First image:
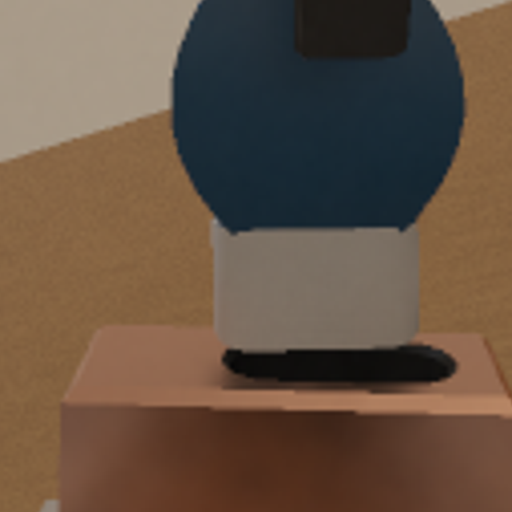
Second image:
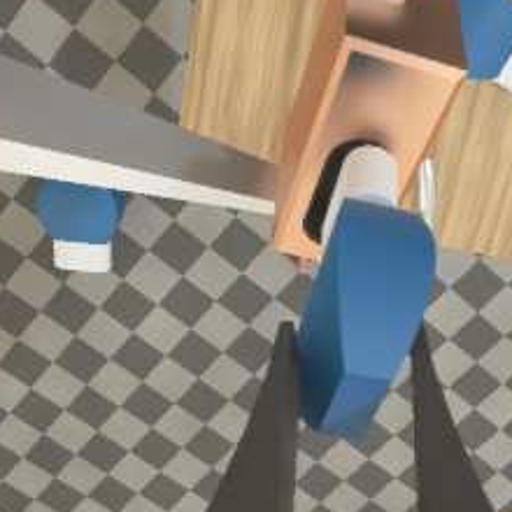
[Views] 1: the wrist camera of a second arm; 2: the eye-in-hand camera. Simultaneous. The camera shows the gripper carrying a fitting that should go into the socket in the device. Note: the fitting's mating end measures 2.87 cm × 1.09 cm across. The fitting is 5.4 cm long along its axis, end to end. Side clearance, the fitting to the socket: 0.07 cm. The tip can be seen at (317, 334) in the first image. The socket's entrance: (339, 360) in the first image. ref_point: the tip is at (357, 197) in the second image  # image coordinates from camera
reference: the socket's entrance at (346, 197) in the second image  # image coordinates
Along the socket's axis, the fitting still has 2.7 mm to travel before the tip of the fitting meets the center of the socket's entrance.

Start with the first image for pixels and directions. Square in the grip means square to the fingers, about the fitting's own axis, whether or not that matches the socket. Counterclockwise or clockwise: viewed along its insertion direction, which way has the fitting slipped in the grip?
It has slipped clockwise in the grip.

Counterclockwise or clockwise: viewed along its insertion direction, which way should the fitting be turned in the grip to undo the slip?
It should be turned counterclockwise in the grip.

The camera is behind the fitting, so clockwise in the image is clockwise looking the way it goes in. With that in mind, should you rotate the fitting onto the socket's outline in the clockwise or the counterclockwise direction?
Rotate it in the clockwise direction.

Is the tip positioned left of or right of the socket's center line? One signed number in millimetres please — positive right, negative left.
-3

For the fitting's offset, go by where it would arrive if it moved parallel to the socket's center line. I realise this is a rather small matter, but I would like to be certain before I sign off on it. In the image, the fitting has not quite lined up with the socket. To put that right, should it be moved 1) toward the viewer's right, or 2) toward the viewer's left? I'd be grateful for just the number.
1
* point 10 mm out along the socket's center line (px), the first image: (340, 284)
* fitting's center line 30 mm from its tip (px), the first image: (314, 112)
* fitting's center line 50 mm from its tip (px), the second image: (354, 390)
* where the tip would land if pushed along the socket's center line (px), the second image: (358, 189)
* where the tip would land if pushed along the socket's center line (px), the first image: (316, 354)
